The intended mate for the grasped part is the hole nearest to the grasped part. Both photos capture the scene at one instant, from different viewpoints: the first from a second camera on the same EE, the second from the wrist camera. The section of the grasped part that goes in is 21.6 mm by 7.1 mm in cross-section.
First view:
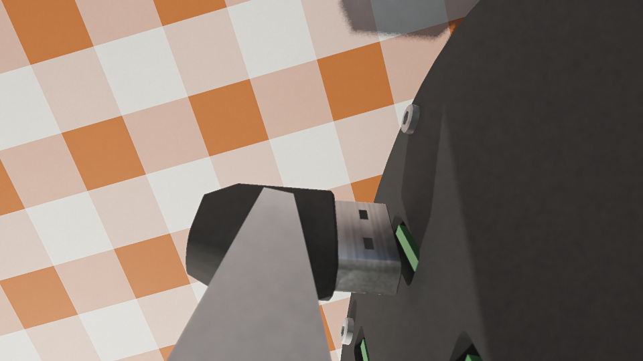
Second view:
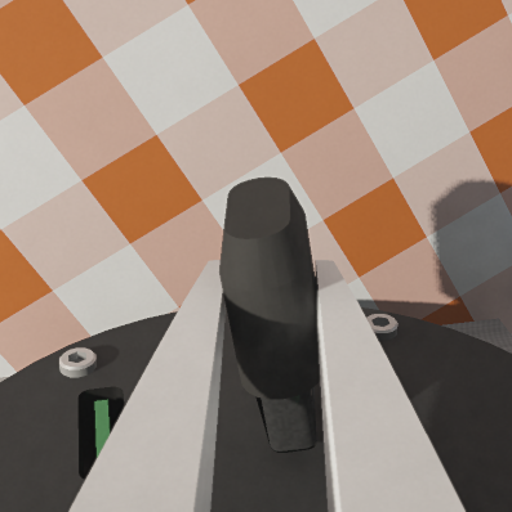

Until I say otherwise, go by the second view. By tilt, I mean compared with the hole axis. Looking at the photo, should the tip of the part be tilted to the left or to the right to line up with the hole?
To the left.
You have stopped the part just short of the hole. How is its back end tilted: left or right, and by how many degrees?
Left, 8°
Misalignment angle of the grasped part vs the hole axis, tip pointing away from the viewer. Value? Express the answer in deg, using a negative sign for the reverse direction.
+1
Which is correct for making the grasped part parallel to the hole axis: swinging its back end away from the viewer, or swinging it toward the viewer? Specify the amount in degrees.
1° away
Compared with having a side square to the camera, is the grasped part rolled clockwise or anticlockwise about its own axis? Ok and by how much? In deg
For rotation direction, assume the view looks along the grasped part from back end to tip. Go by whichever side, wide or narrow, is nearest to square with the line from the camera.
6° clockwise
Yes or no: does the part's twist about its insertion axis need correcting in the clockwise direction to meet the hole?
No
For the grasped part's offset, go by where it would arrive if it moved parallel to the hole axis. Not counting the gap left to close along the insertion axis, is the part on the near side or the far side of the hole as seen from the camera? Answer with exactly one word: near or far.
near
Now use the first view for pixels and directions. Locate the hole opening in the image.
[402, 245]
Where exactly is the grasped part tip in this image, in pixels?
[390, 245]
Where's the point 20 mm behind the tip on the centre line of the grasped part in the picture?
[285, 238]
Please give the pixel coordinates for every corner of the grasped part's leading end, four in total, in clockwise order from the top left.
[385, 200], [403, 267], [396, 299], [380, 229]
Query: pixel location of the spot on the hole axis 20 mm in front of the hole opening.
[304, 224]
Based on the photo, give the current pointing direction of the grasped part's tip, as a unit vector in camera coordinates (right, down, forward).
[0.99, 0.08, 0.06]
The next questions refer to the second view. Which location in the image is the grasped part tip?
[292, 403]
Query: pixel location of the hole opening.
[281, 406]
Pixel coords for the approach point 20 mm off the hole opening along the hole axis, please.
[282, 303]
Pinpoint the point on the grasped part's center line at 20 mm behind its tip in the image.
[274, 299]
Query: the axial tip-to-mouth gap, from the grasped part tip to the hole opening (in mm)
3.5
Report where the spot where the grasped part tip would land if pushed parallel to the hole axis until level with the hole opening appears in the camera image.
[292, 421]
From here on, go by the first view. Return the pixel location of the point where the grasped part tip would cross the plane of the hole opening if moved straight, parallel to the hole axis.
[407, 249]
